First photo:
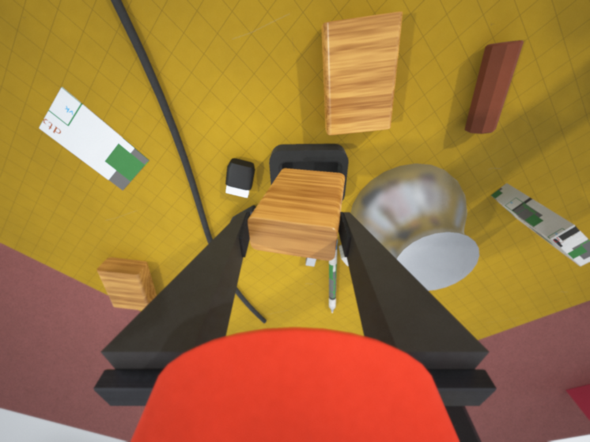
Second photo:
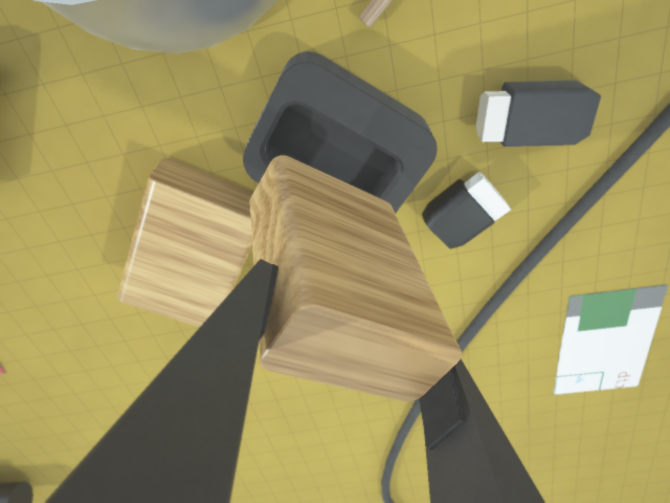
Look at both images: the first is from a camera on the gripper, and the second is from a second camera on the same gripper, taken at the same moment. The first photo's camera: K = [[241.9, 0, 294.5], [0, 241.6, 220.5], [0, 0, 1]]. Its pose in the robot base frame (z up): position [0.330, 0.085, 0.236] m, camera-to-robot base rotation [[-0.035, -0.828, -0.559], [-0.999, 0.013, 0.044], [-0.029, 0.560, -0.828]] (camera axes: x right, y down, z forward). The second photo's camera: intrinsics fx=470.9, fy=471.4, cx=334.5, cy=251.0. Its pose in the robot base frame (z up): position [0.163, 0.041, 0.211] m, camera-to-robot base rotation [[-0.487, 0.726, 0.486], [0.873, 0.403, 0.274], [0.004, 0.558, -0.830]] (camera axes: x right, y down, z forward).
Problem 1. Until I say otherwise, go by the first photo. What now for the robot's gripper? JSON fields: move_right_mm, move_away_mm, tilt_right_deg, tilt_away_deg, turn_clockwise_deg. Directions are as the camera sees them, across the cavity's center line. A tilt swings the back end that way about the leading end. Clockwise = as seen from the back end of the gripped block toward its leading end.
{"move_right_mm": -0.9, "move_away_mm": 6.4, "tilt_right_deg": 11, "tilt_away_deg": 0, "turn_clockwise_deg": -1}
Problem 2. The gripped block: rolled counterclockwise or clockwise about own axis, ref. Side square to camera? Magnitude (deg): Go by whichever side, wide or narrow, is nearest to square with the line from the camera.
counterclockwise, 17°
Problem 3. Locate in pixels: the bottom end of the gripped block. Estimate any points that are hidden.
[311, 184]
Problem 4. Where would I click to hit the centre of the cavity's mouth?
[310, 177]
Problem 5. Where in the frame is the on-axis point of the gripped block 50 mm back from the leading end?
[299, 217]
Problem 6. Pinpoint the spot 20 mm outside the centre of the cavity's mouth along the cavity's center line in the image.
[310, 186]
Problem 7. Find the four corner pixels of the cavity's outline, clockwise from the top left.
[280, 163], [340, 162], [338, 190], [281, 190]
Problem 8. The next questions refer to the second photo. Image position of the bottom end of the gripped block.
[323, 205]
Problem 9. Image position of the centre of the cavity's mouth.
[332, 161]
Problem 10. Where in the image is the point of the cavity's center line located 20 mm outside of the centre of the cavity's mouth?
[332, 181]
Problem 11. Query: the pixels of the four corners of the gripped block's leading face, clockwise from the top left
[277, 152], [394, 205], [361, 249], [247, 205]
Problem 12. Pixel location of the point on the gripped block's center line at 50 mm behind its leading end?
[348, 295]
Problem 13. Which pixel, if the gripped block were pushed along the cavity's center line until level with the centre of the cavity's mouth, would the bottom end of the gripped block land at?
[324, 172]
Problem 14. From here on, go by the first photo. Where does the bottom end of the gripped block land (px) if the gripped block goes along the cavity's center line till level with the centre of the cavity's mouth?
[310, 170]
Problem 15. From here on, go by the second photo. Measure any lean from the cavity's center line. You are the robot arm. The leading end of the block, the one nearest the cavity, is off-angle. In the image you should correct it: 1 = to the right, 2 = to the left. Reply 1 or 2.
1
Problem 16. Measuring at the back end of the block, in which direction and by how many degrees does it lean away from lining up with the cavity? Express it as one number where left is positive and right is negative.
-10°
